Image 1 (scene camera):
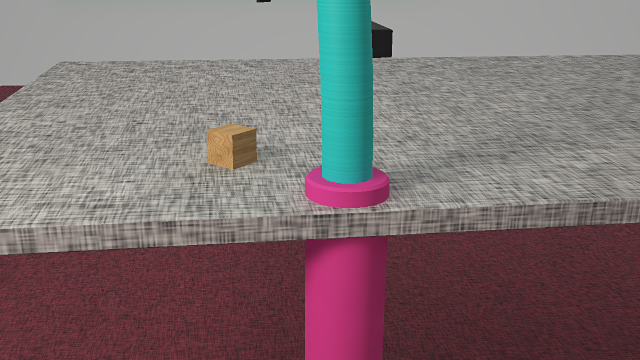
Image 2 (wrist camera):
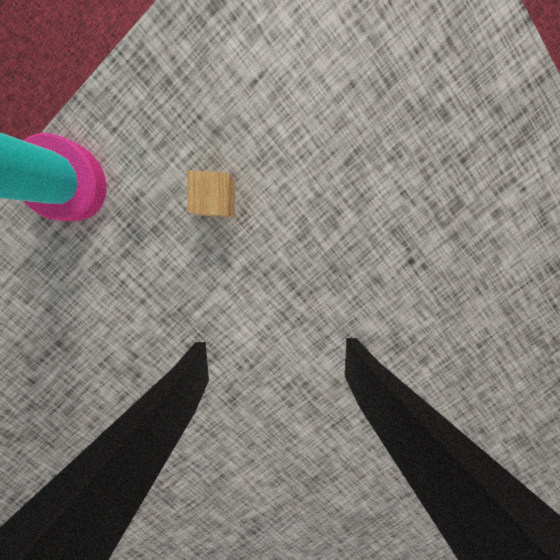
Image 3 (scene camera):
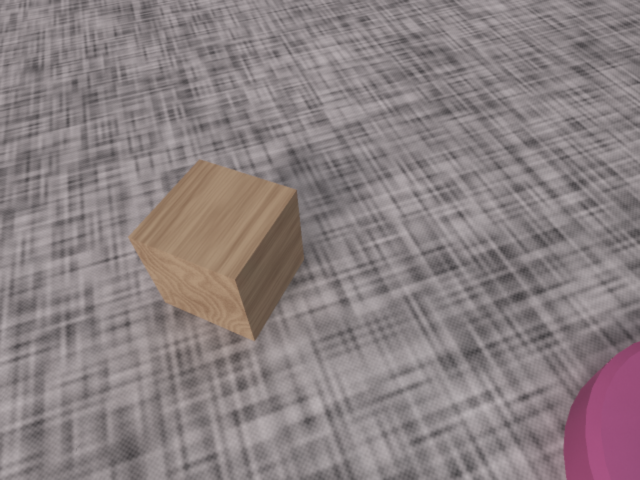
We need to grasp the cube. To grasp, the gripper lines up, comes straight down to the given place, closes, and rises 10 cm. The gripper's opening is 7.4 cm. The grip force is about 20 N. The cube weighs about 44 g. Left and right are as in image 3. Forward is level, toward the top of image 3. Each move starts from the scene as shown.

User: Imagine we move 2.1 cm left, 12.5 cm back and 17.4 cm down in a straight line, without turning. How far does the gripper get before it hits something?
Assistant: About 17.7 cm

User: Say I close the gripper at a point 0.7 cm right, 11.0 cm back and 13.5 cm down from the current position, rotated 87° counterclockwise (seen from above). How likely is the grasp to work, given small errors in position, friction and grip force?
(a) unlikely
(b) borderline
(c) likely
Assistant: a

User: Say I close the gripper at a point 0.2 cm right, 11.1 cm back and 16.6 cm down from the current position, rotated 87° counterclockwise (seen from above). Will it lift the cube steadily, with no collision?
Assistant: Yes.

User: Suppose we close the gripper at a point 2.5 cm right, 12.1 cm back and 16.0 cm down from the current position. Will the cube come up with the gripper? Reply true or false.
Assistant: true

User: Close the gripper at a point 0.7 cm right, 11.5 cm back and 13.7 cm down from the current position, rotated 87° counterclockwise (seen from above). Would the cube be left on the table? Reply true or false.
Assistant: true

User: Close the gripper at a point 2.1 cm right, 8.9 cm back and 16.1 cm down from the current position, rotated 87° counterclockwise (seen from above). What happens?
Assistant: A finger hits the cube on the way in.

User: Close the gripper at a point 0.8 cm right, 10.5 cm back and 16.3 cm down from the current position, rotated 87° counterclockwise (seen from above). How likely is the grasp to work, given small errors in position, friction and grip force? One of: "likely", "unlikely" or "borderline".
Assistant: likely

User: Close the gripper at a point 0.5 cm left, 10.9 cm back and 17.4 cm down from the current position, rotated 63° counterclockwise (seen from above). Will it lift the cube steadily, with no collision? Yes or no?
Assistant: No

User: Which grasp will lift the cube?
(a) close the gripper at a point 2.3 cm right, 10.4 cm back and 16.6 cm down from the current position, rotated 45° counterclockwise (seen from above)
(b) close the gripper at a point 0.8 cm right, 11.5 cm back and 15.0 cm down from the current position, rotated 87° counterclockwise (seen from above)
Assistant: (b)

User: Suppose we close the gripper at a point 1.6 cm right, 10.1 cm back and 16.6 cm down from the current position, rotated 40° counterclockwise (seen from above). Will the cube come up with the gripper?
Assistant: No
